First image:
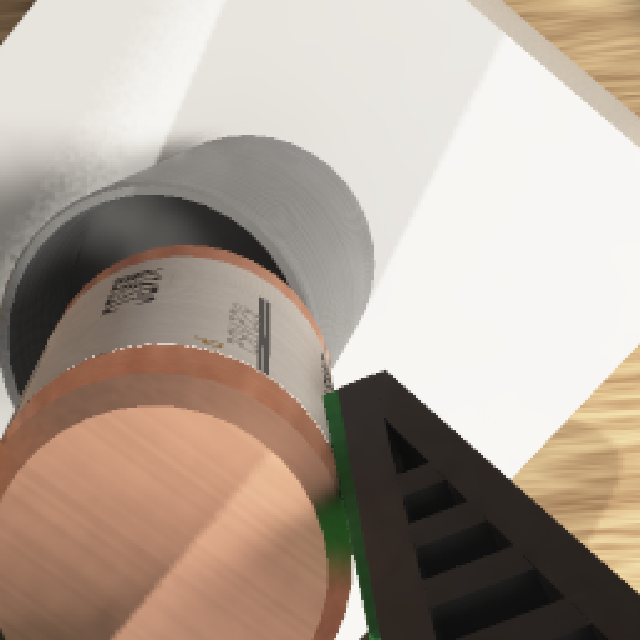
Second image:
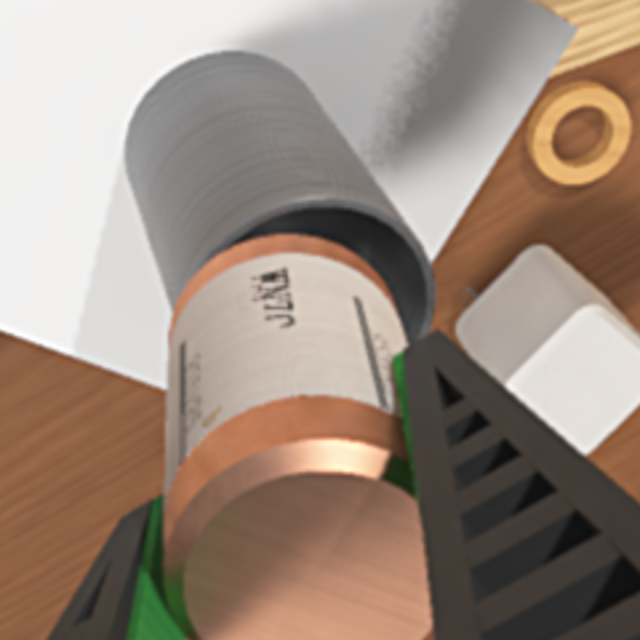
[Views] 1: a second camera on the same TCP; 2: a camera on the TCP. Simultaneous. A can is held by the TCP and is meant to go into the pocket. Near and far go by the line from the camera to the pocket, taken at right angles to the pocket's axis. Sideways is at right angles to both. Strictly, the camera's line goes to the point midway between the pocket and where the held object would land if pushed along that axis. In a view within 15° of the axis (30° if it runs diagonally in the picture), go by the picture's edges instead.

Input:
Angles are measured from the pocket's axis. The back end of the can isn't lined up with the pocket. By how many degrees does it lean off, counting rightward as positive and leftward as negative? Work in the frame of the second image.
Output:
-8°
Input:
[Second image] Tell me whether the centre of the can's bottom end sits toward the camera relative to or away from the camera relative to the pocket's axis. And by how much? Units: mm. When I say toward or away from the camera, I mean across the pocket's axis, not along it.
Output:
Toward, 3.5 mm
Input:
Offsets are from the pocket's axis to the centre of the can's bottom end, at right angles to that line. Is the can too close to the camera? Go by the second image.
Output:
Yes.
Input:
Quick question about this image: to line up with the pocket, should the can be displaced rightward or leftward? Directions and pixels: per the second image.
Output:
It should be displaced rightward.
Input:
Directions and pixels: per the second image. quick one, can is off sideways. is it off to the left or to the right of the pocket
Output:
to the left
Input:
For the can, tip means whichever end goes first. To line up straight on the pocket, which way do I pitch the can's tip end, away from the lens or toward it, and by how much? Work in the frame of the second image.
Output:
Toward the lens, 5°
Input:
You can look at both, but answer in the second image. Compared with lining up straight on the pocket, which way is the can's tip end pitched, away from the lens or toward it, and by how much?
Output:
Away from the lens, 5°
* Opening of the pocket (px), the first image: [153, 345]
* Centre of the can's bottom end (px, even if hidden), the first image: [188, 381]
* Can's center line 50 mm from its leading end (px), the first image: [157, 568]
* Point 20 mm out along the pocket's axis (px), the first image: [107, 387]
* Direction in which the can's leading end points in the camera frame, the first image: [0.05, -0.16, 0.99]
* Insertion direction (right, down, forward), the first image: [0.21, -0.10, 0.97]
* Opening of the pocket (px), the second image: [312, 316]
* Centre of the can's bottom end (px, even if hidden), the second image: [283, 332]
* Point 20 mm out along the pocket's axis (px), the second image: [352, 395]
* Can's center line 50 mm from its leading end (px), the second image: [317, 579]
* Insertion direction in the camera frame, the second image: [-0.24, -0.40, 0.88]
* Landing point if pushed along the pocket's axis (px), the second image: [273, 311]
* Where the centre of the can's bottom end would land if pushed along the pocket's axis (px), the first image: [199, 369]
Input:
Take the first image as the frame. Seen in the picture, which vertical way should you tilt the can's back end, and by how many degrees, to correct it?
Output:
Up, 3°
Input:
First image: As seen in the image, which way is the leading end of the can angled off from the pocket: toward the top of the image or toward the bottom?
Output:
top
